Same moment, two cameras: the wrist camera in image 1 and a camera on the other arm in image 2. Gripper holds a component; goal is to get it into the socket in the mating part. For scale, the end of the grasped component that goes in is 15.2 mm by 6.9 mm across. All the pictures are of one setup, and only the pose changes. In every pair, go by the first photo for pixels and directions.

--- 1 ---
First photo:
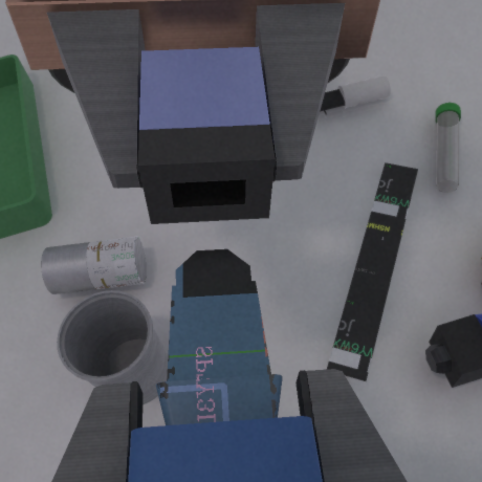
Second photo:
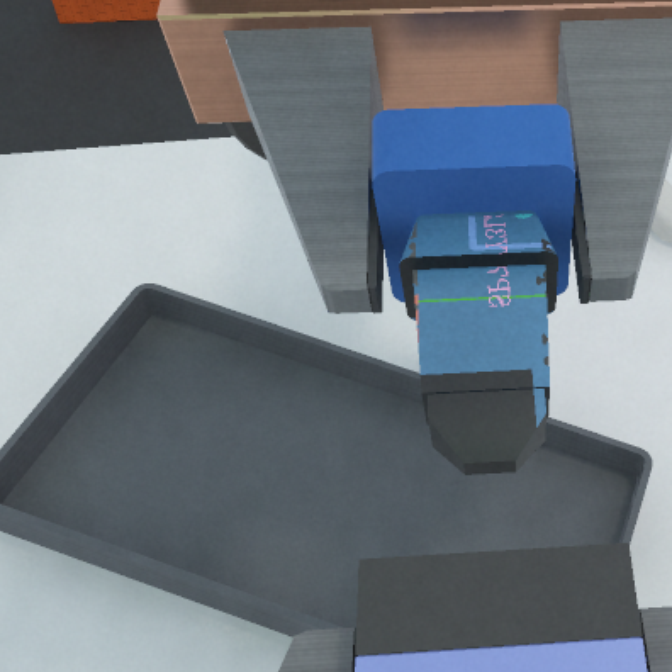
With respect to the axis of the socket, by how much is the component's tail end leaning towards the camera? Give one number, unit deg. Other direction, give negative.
0

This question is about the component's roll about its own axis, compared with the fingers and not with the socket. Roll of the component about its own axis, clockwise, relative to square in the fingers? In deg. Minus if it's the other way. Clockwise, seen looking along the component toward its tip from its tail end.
0

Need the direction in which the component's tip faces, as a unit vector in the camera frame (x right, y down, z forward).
[-0.08, -0.86, 0.51]

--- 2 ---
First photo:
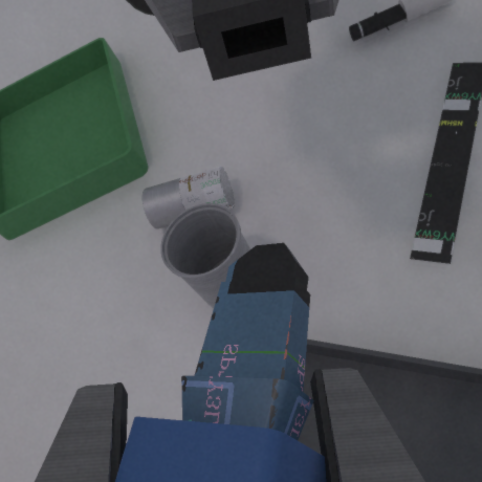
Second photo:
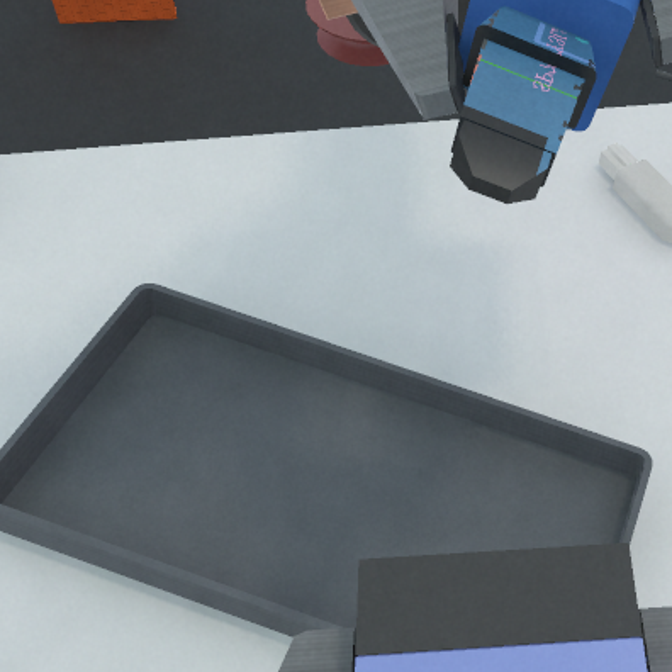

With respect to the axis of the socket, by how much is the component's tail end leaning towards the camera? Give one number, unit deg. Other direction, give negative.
-4

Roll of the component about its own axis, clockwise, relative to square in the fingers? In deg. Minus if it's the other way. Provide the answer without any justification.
-30

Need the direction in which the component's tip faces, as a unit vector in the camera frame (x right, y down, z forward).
[0.18, -0.88, 0.43]

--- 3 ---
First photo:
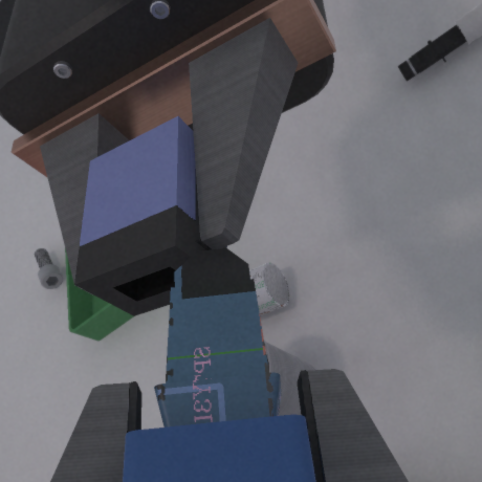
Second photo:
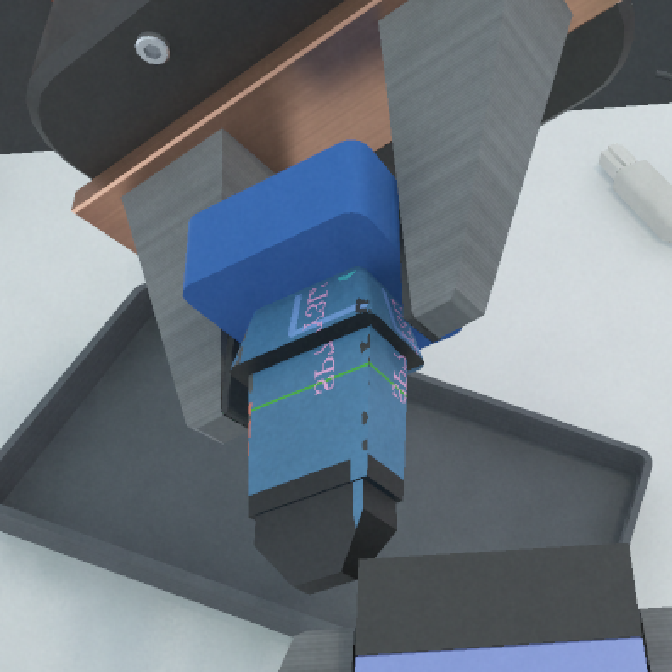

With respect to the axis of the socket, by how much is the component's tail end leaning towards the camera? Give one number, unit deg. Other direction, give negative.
1

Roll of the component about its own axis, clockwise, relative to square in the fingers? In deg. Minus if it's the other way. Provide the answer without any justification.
-6

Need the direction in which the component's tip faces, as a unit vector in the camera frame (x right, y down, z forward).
[-0.08, -0.86, 0.51]

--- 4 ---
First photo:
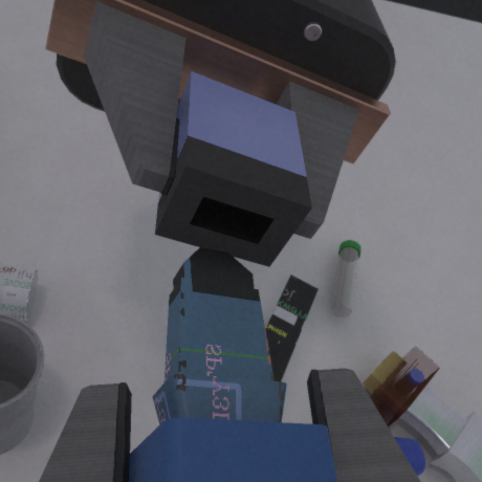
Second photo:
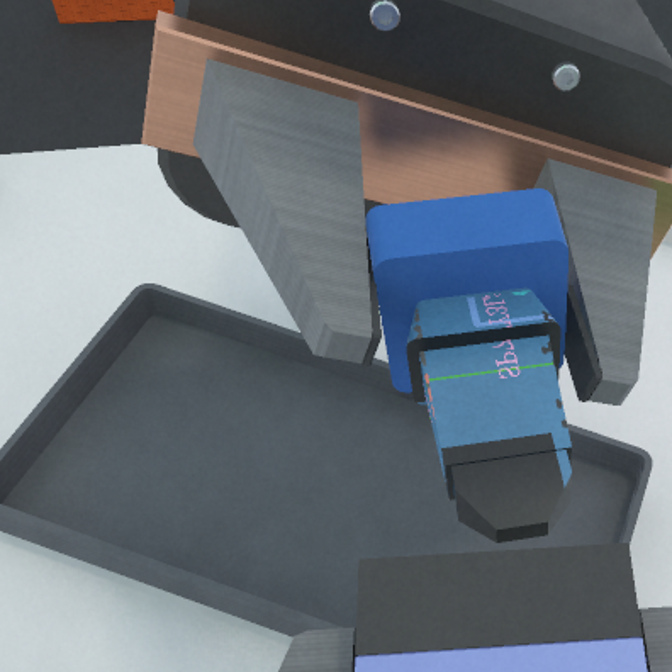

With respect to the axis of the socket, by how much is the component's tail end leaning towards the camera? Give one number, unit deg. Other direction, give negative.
-10

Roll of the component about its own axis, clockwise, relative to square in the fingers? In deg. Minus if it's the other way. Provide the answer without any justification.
23

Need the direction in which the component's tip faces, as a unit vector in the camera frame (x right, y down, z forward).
[-0.08, -0.86, 0.51]

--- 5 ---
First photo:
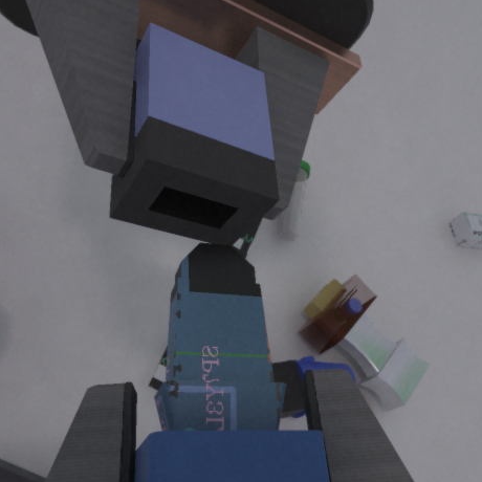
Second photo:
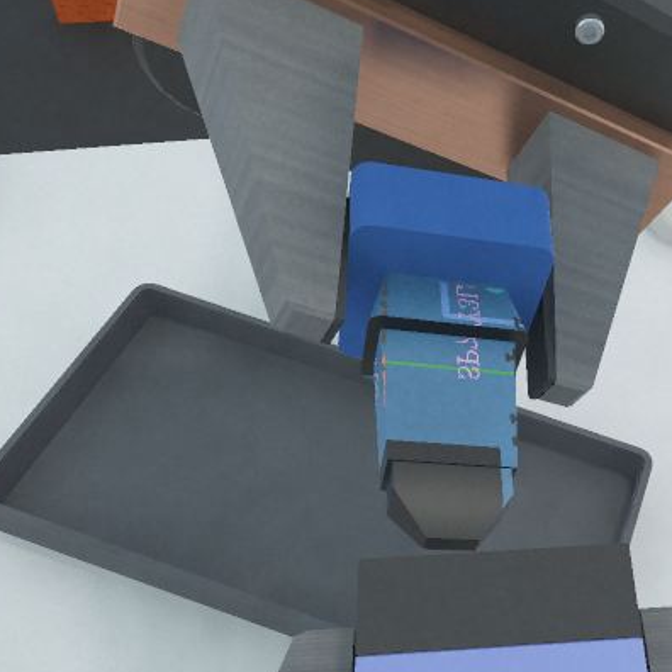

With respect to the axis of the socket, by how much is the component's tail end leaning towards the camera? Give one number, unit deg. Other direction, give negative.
-3

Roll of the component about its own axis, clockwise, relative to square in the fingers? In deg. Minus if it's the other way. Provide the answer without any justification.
16

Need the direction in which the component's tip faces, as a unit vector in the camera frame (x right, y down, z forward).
[-0.06, -0.90, 0.44]

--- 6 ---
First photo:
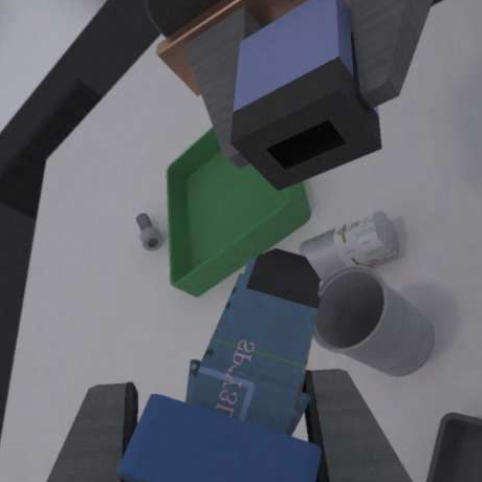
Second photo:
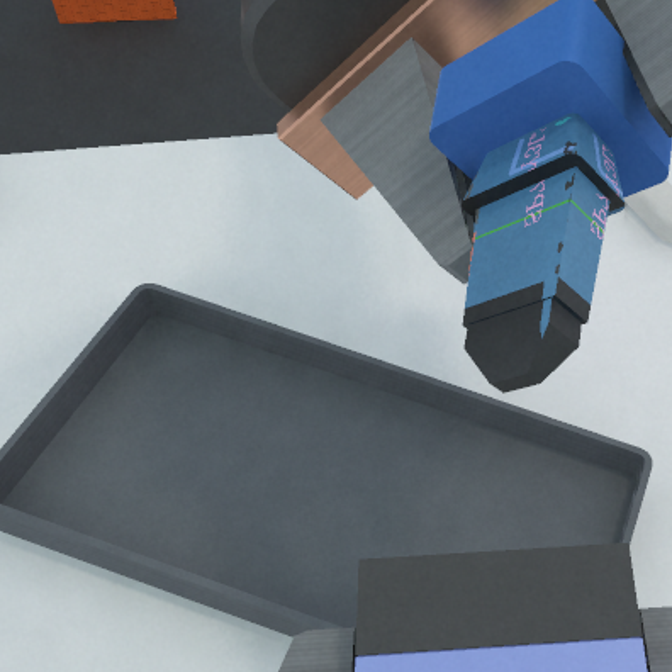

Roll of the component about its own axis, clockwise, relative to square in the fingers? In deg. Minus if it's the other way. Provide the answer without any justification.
1

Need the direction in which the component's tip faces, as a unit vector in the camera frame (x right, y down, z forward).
[0.29, -0.83, 0.48]
